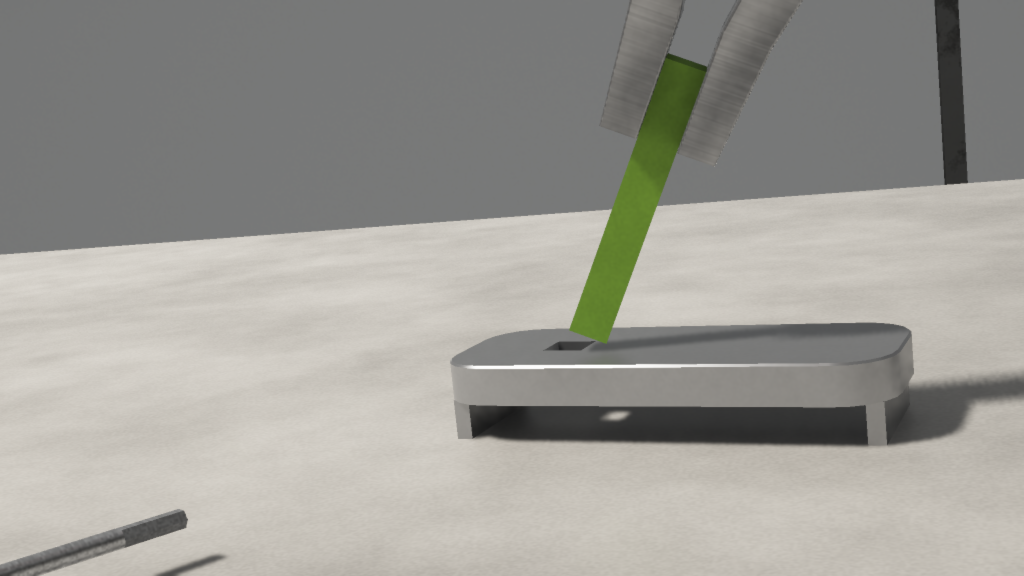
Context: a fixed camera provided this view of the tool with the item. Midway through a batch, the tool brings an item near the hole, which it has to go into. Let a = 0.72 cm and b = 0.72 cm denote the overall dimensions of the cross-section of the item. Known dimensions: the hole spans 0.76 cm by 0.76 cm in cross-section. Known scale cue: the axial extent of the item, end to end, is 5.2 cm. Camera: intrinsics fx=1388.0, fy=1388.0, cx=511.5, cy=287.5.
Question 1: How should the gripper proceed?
Tilt the item's top 24° left and 10° away from the camera, pivoting on its lower end. Turn it 15° clockwise, as seen from its top. Shift the item 4.0 mm left and 4.1 mm away from the camera. Then slide it straight in.
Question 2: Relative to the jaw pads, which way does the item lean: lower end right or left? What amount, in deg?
0°
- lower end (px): (589, 331)
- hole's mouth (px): (569, 345)
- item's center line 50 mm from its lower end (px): (683, 71)
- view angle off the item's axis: 71°
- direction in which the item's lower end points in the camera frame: [-0.30, 0.90, 0.32]
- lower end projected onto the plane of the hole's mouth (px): (591, 348)
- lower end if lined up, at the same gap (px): (567, 328)
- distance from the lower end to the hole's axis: 5.7 mm
